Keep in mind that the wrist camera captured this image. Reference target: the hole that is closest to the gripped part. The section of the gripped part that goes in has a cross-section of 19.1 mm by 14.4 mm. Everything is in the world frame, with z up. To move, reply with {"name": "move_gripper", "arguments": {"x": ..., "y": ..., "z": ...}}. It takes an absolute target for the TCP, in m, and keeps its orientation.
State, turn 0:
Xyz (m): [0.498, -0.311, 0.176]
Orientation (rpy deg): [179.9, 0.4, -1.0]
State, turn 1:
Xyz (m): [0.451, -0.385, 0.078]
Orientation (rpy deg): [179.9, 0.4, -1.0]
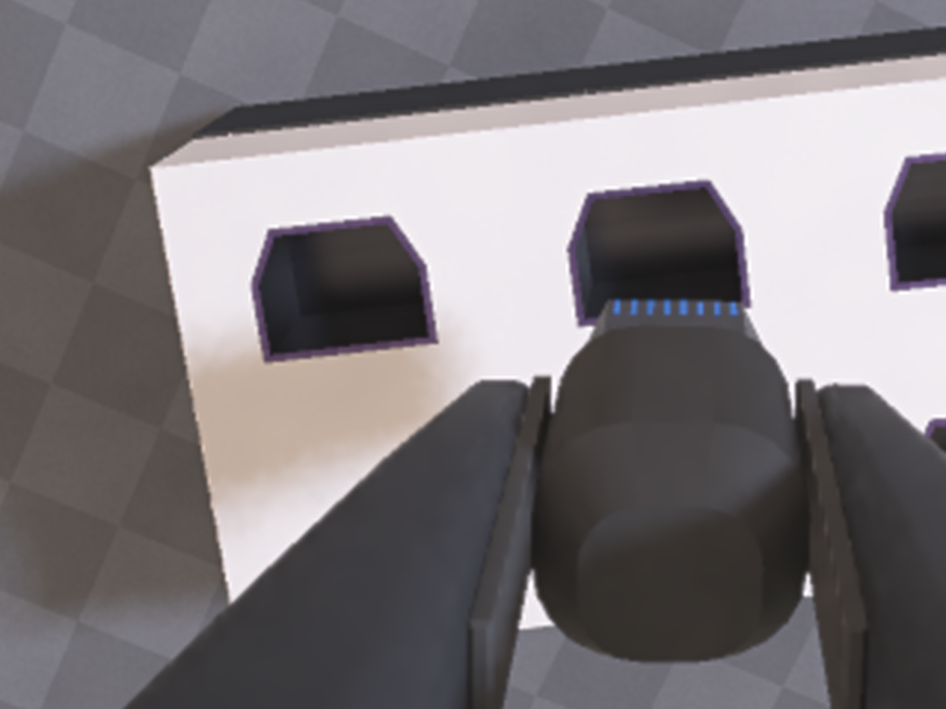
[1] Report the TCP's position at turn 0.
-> [0.498, -0.311, 0.176]
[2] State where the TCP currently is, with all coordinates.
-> [0.451, -0.385, 0.078]
